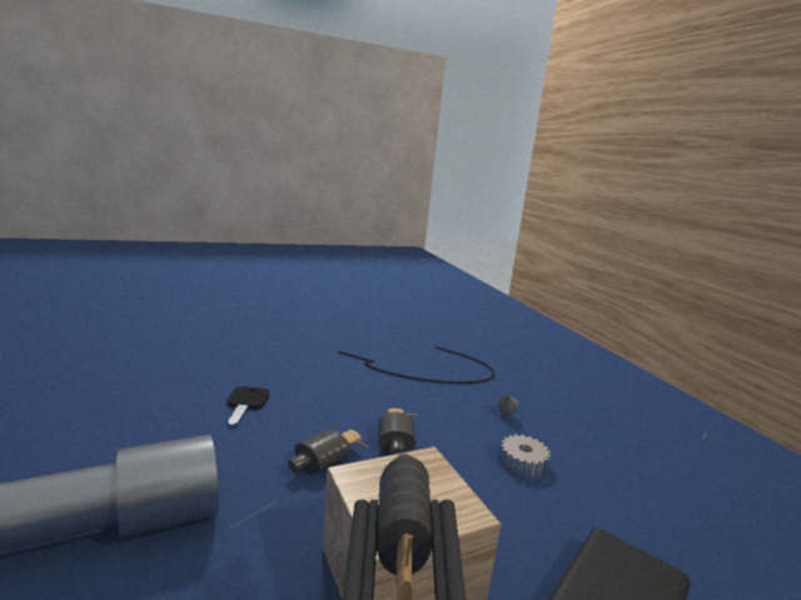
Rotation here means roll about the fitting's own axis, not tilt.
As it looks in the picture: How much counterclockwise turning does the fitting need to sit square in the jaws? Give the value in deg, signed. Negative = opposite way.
6
